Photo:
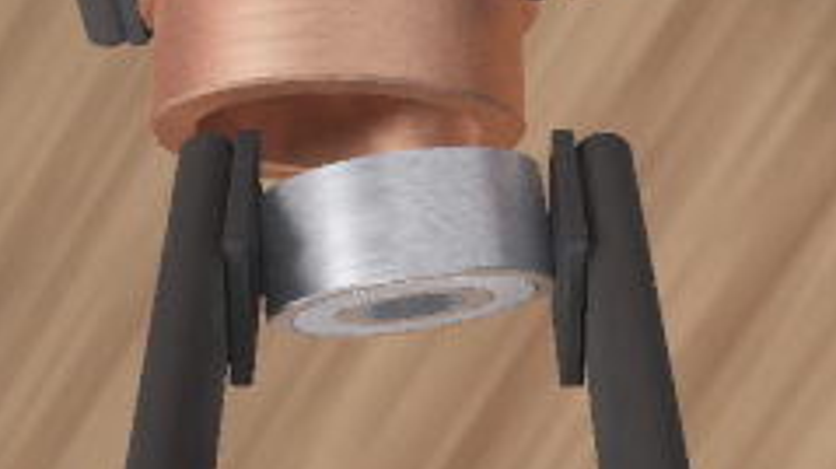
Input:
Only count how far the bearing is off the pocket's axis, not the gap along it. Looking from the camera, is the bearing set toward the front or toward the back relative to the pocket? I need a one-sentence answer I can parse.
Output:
It is set toward the front.

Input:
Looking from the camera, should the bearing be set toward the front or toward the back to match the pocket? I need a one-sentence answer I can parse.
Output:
It should be set toward the back.

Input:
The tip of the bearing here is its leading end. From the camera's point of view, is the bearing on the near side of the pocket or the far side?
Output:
The near side.

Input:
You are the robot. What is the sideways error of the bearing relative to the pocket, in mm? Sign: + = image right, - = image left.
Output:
+5.2 mm

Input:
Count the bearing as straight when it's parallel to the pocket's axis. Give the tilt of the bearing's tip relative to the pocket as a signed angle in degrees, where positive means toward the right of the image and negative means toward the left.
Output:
-7.9°
